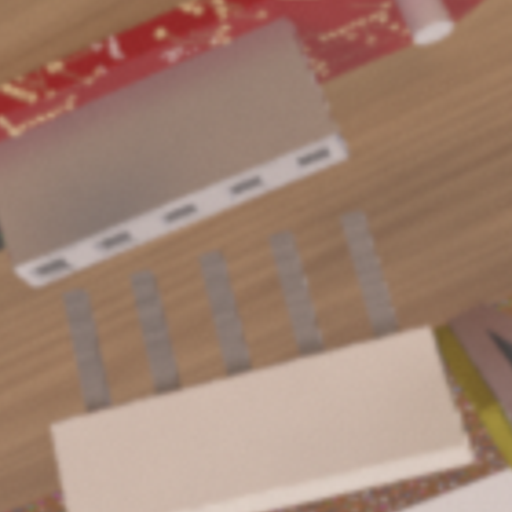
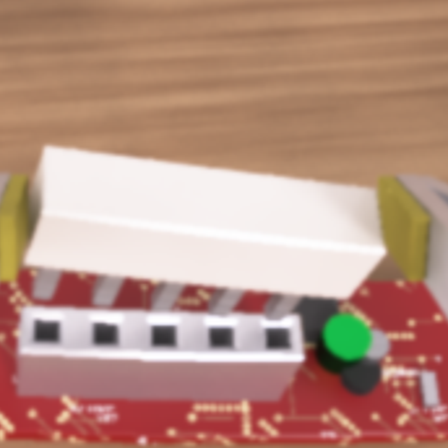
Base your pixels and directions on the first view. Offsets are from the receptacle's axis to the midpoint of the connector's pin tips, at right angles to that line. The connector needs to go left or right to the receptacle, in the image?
Left

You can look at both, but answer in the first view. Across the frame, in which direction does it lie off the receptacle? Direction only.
right

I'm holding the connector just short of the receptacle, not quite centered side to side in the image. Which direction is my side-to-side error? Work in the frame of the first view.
Rightward.

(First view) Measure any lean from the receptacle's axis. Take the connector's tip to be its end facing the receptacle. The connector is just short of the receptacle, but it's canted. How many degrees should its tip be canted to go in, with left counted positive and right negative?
+6°

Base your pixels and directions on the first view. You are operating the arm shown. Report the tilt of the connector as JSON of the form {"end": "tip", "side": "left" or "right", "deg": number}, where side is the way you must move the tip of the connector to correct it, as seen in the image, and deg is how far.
{"end": "tip", "side": "left", "deg": 6}

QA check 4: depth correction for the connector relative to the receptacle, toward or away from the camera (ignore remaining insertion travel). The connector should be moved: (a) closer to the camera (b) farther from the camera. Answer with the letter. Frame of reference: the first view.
a

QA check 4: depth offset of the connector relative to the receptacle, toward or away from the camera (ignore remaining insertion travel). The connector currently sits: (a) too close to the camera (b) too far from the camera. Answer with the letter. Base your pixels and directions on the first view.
b
